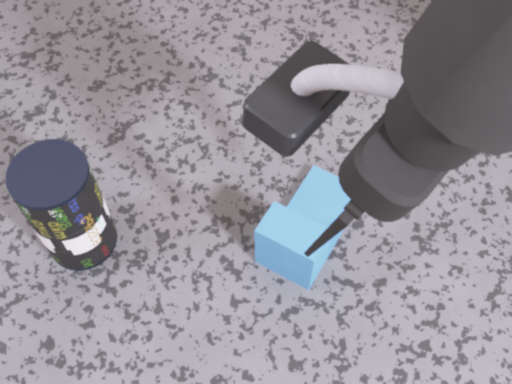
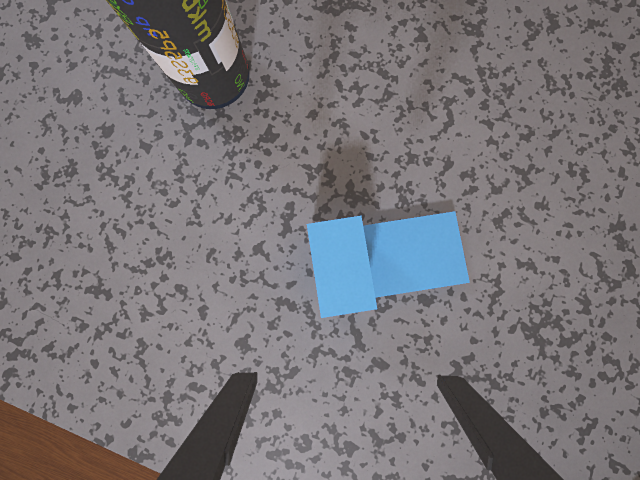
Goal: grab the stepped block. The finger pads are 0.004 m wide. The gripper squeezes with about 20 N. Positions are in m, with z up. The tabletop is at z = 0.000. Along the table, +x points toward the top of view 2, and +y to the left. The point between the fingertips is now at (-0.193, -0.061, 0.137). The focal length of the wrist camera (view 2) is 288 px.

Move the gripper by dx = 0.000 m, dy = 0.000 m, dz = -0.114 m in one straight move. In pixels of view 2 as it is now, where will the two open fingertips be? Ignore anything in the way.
(290, 318) and (375, 320)

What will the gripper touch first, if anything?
Nothing
